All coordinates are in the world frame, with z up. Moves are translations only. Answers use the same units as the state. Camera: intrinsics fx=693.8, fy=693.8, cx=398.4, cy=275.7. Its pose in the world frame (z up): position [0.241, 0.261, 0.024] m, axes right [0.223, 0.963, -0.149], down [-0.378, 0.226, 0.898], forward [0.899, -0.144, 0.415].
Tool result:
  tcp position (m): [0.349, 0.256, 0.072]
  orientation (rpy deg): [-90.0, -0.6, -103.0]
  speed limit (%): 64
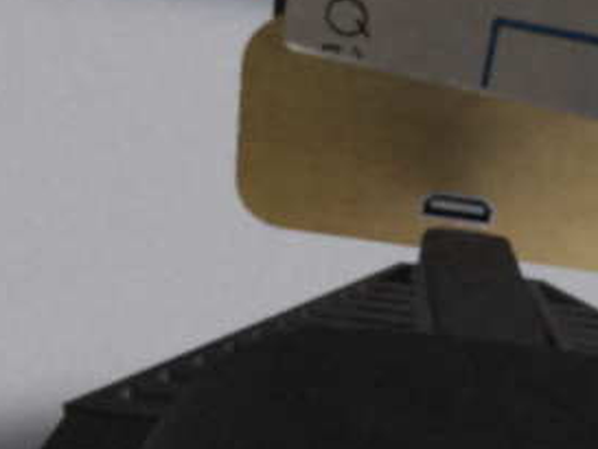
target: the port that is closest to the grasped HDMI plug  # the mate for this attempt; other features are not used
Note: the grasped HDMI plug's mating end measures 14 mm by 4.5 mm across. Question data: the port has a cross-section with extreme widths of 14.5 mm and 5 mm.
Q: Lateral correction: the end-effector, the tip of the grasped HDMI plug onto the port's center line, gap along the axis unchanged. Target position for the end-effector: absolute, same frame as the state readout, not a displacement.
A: [0.349, 0.256, 0.070]
